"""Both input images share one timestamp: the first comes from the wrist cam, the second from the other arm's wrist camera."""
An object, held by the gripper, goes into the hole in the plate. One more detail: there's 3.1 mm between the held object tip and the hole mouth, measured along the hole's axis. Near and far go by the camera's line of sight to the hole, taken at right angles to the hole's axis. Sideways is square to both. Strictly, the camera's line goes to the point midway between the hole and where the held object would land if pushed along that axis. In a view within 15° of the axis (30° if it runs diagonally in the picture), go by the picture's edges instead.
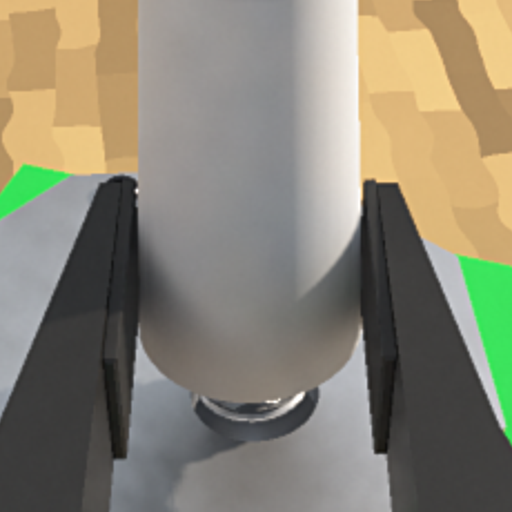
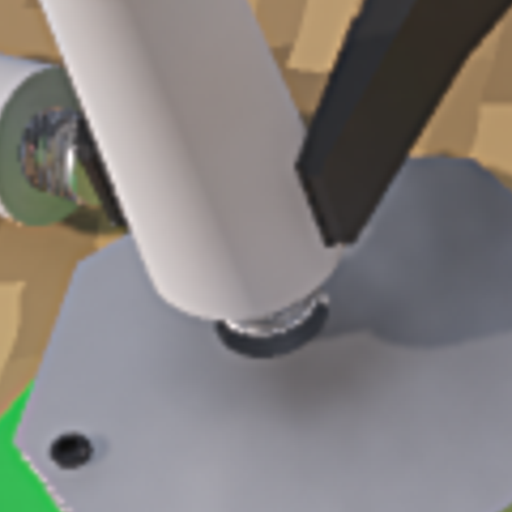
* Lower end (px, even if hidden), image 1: x=251, y=380
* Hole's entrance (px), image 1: x=255, y=392
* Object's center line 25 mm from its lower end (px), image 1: x=250, y=241
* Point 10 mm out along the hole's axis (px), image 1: x=255, y=340
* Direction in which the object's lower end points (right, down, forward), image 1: [-0.06, 0.75, 0.66]
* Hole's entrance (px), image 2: x=272, y=313
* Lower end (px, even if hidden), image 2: x=270, y=297
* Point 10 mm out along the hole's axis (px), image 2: x=252, y=269
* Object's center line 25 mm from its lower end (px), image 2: x=219, y=178
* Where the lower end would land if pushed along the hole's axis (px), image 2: x=276, y=311
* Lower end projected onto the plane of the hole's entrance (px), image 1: x=251, y=395
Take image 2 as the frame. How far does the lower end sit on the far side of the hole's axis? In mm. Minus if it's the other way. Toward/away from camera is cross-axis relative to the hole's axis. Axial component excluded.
0
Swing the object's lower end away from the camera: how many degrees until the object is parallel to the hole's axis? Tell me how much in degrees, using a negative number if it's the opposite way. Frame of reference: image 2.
0.2
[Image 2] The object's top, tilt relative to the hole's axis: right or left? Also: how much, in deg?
0.4° right
